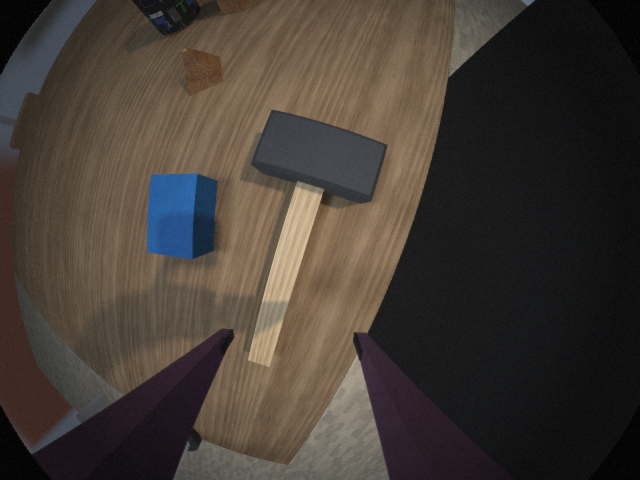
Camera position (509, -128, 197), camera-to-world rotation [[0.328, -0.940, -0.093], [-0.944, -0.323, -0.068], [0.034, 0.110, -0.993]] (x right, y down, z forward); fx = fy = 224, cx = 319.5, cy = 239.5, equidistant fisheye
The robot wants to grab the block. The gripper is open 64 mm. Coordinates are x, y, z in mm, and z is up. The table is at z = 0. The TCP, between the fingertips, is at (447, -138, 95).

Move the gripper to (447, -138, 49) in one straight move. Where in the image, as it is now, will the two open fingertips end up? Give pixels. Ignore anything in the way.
(253, 302) and (342, 304)

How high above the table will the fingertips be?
49 mm

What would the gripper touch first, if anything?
Nothing

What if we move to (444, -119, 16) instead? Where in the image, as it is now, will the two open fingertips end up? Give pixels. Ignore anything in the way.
(241, 283) and (314, 285)

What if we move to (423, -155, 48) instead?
(268, 335) and (352, 335)

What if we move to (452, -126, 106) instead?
(206, 326) and (337, 333)

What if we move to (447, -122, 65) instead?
(225, 303) and (322, 307)
